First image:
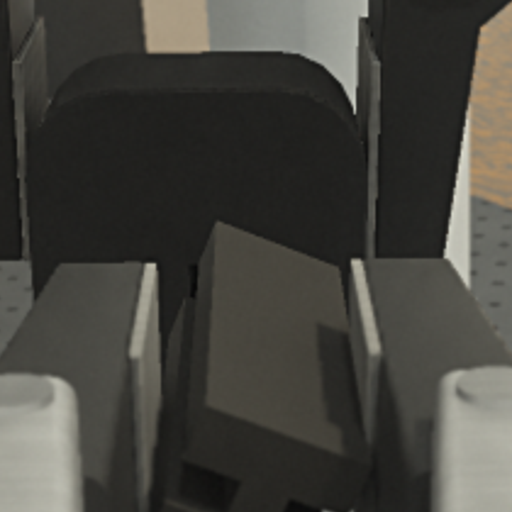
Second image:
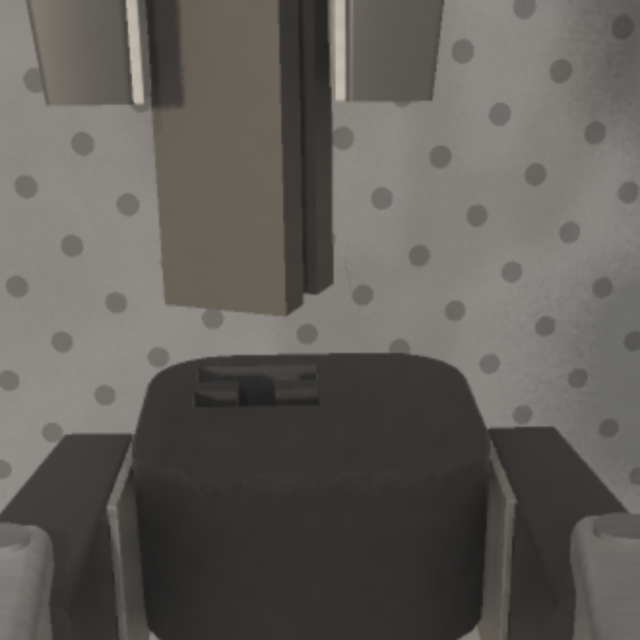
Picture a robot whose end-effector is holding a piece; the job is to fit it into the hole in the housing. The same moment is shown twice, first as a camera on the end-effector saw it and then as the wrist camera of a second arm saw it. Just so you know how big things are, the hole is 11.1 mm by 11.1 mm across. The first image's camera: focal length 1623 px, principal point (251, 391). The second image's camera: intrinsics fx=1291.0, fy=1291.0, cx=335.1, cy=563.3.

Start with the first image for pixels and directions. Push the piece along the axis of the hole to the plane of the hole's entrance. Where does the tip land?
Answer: (252, 264)
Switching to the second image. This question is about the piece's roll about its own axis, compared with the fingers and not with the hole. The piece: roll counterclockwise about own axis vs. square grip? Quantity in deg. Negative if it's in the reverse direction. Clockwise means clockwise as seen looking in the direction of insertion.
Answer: -22.8
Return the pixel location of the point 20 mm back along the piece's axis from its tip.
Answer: (241, 36)
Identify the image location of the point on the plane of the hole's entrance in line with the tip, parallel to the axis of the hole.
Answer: (255, 406)
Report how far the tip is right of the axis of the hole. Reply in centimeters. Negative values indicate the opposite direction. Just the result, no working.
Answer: -0.01
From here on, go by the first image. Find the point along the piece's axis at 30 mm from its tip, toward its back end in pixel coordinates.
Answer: (255, 457)
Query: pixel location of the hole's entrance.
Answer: (253, 323)
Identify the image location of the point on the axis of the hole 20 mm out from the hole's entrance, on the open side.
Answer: (255, 413)
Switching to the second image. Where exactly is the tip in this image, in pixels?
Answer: (251, 294)
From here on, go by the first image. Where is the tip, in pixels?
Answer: (253, 302)
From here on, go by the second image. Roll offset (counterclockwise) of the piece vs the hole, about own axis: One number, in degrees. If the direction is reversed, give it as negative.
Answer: -22.8
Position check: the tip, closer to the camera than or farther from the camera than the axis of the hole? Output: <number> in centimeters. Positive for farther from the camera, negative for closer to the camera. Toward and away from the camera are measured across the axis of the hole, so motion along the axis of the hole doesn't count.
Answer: -0.55
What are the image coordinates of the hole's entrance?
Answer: (256, 385)
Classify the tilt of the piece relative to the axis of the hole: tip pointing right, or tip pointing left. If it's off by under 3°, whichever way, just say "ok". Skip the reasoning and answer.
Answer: ok
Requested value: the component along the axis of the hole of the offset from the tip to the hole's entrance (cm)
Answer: 0.99 cm
